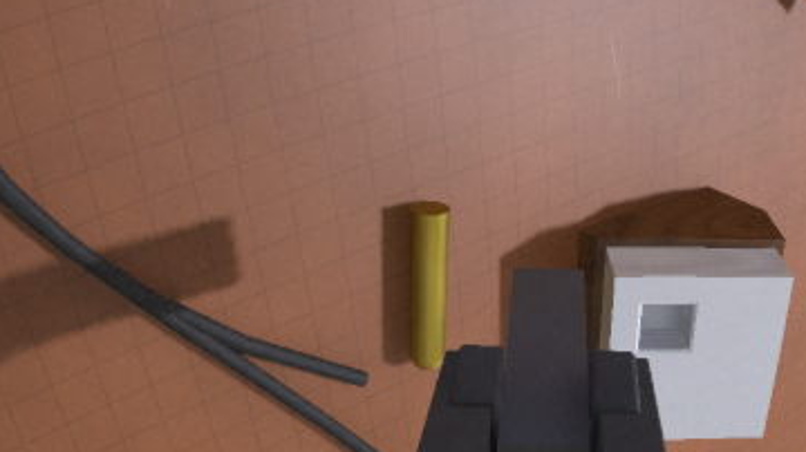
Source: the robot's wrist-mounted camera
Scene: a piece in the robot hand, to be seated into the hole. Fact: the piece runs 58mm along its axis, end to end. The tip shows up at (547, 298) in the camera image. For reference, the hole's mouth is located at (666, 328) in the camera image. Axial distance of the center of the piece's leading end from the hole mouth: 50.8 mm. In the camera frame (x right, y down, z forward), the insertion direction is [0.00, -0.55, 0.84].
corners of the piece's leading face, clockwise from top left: (513, 267), (584, 269), (580, 329), (512, 326)
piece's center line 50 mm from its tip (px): (543, 449)
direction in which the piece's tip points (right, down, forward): [0.09, -0.58, 0.81]
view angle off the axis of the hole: 33°
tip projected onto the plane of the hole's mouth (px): (531, 205)
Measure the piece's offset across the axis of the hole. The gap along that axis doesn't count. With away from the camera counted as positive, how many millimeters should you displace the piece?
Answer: 48.7 mm
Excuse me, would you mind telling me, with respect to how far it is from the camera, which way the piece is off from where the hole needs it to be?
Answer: Too near the camera
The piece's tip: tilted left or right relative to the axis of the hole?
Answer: right
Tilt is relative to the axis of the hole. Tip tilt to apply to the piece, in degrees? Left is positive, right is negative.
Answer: +6°
